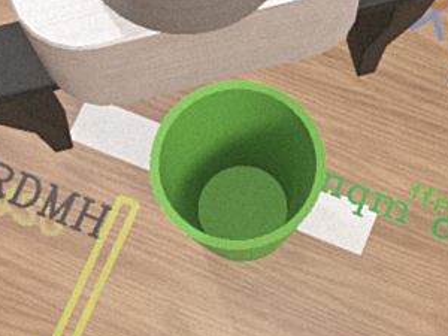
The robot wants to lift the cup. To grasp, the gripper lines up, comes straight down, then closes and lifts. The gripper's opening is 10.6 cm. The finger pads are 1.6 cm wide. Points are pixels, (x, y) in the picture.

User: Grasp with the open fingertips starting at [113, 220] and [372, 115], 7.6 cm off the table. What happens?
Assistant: The fingers miss it, and close on air.
